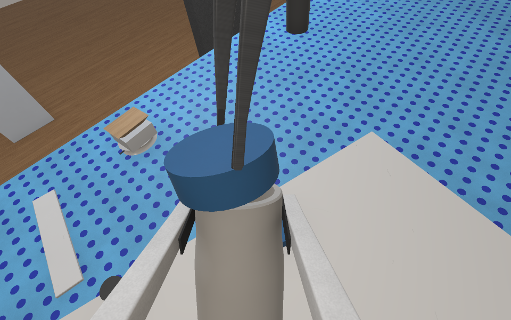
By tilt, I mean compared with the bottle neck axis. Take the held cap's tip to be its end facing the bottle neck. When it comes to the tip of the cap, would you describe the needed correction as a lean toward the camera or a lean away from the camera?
Toward
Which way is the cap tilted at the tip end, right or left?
Right
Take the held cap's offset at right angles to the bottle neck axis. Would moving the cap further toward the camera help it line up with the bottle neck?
No
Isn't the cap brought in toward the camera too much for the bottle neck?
Yes
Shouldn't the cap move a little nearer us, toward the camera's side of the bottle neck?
No
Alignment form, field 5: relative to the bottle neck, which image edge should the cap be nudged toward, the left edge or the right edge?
Right edge
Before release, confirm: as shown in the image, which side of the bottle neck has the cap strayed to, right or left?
Left
